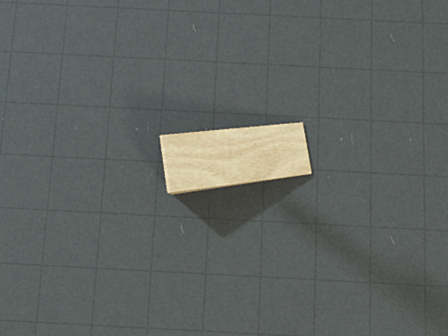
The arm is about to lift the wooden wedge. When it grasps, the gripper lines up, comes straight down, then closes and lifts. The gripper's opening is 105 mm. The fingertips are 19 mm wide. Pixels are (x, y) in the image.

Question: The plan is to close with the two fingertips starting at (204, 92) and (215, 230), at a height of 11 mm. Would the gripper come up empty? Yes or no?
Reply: No
